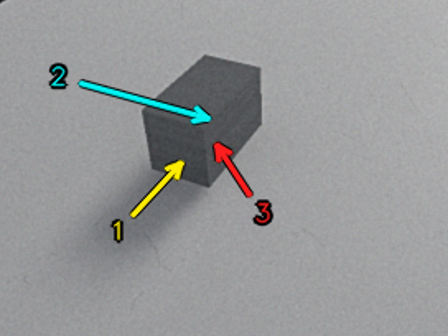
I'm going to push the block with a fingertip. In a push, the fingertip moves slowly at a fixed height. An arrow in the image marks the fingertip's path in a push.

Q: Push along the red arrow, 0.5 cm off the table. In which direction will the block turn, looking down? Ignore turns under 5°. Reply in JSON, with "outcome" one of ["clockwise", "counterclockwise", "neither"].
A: {"outcome": "clockwise"}
